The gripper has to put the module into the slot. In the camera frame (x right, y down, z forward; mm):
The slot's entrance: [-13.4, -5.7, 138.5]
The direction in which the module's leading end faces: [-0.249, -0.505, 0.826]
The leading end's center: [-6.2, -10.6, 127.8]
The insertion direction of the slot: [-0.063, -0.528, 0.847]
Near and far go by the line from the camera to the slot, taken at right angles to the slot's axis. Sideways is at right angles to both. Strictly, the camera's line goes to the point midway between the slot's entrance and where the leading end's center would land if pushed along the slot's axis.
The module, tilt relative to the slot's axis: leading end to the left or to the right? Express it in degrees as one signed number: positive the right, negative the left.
-11
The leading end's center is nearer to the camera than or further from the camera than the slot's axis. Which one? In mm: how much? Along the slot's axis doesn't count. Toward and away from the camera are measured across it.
nearer, 10.0 mm
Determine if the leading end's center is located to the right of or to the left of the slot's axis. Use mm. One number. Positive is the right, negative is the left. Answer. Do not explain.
+6.4
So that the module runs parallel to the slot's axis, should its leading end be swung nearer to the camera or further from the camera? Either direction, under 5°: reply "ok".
ok
